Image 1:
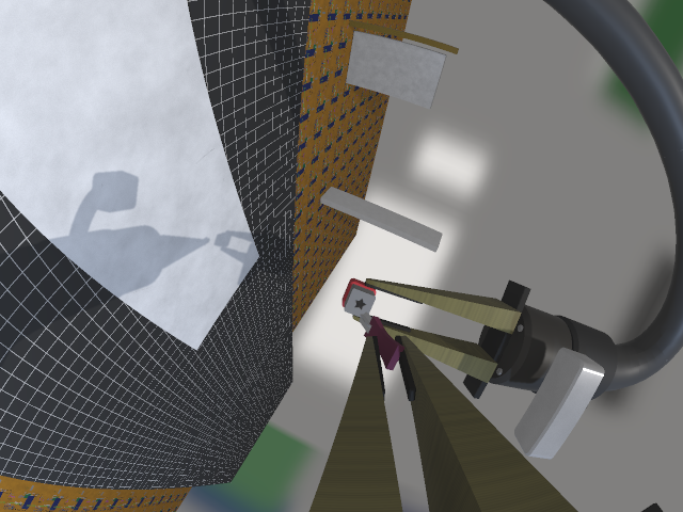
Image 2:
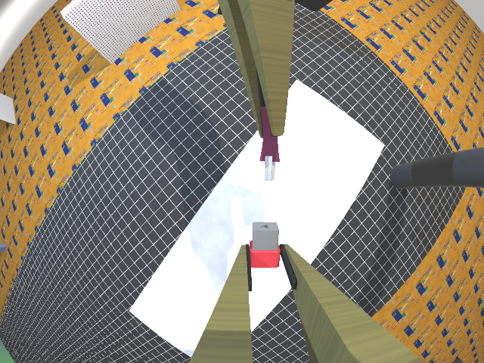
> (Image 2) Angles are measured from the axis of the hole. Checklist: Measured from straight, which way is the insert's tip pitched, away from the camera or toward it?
The tip is pitched 15° away from the camera.
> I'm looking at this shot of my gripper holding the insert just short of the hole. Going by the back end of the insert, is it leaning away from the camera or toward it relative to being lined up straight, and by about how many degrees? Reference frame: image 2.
Toward the camera, 15°
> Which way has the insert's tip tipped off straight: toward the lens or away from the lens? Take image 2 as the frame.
Away from the lens, by 15°.
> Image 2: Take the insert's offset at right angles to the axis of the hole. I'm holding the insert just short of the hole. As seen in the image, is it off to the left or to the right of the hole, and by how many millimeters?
To the right, 1.5 mm
